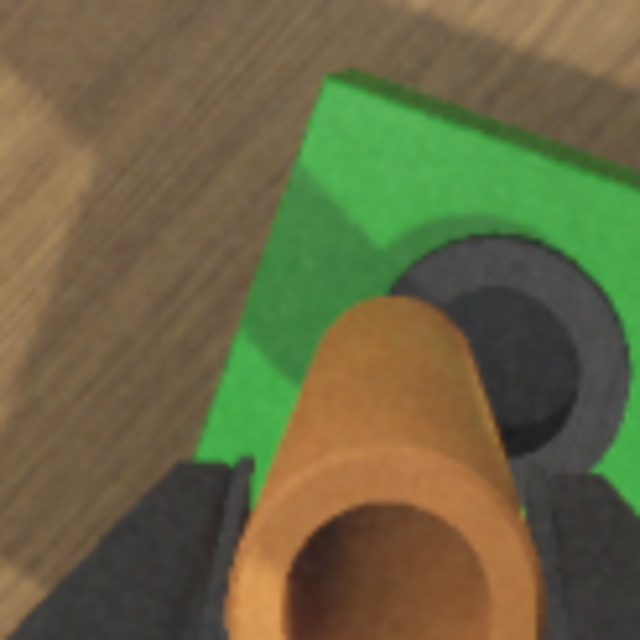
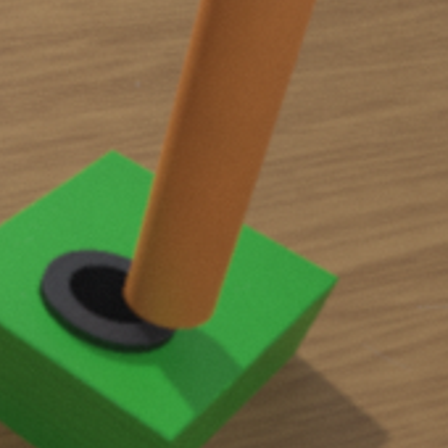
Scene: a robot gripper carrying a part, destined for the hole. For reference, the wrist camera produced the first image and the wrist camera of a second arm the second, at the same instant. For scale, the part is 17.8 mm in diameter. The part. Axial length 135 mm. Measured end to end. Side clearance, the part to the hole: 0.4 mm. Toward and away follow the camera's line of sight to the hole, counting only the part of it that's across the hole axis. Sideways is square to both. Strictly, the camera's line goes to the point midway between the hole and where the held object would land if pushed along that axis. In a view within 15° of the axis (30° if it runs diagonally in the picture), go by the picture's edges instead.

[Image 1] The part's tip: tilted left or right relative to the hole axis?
Left
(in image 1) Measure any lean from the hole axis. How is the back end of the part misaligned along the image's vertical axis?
Tilted up
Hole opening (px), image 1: (495, 373)
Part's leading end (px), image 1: (392, 380)
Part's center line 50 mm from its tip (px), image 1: (391, 433)
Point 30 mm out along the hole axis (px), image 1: (469, 421)
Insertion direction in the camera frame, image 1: [0.13, 0.11, 0.99]
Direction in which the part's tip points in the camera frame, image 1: [0.01, 0.18, 0.98]
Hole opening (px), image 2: (112, 293)
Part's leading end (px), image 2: (169, 298)
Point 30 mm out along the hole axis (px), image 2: (160, 184)
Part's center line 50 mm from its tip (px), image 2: (227, 102)
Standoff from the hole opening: 3.9 mm
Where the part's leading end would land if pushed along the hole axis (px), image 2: (163, 311)
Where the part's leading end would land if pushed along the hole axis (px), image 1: (397, 374)
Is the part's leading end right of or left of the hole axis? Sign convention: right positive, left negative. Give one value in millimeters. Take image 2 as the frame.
10.8
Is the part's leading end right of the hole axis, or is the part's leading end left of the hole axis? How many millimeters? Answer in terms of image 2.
Right, 10.8 mm
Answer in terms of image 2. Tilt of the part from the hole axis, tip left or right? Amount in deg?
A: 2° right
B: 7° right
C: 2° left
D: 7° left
B
